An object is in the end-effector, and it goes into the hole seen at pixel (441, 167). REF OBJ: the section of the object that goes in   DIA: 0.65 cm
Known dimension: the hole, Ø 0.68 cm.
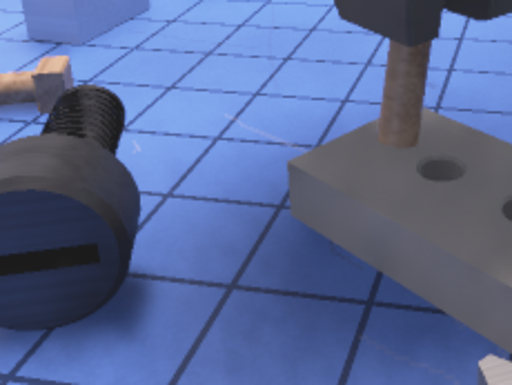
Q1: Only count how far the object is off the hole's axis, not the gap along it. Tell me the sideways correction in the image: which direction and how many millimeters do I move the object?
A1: Right, 6.8 mm

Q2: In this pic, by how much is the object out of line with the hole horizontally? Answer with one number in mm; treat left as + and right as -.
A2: +6.8 mm

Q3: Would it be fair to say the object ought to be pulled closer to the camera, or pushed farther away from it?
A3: pulled

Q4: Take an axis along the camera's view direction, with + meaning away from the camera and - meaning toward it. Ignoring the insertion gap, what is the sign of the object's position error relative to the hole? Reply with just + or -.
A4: +

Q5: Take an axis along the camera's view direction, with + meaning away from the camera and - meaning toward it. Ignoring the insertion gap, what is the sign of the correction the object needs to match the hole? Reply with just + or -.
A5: -

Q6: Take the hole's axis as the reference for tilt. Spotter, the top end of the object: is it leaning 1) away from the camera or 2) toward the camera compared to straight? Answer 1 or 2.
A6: 1

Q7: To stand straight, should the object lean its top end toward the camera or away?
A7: toward

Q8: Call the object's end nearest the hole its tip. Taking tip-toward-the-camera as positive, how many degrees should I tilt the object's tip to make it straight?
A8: -11 degrees

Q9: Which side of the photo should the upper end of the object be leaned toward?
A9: The left.

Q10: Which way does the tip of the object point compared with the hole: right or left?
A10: Left

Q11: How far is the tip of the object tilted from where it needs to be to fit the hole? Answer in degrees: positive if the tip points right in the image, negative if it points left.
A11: -8°
